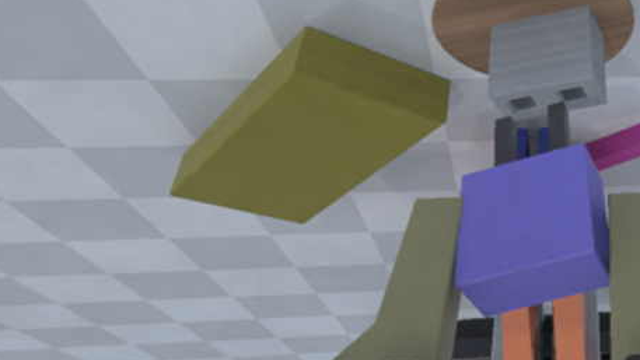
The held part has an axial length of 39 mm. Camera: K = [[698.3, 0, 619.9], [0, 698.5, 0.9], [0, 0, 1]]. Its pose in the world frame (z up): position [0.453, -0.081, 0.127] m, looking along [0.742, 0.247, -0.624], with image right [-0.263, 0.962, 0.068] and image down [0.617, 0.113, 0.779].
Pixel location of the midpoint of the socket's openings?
(548, 100)

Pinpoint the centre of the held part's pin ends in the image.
(531, 115)

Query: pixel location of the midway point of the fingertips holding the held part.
(538, 212)

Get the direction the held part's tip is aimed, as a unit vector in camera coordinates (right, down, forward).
[-0.12, -0.64, 0.76]

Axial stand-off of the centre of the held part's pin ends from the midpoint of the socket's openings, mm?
6 mm

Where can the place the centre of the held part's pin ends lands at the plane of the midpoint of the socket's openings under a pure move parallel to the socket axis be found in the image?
(531, 92)

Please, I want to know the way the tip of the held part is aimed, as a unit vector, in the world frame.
[0.20, 0.00, -0.98]

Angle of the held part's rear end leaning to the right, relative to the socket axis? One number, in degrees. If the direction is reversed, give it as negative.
2

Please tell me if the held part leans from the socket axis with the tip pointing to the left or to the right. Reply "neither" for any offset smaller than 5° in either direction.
neither

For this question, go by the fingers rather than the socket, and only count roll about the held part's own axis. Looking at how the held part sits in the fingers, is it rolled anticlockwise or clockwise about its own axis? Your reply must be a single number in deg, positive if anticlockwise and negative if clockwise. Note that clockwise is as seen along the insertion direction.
15

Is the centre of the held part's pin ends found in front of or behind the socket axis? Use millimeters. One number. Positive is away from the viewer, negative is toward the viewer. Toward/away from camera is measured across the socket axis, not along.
-4

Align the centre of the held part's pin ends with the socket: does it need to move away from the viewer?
Yes

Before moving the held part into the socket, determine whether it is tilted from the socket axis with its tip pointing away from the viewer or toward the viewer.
Away

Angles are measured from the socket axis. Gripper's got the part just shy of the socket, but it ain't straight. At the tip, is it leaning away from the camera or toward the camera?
Away

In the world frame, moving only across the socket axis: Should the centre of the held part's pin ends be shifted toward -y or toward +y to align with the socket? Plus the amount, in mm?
4 mm +y

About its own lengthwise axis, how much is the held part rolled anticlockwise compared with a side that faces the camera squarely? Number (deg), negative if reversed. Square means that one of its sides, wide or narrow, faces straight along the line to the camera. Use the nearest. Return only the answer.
19

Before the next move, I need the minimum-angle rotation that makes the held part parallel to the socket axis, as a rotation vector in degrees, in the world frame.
[0, 11, 0]
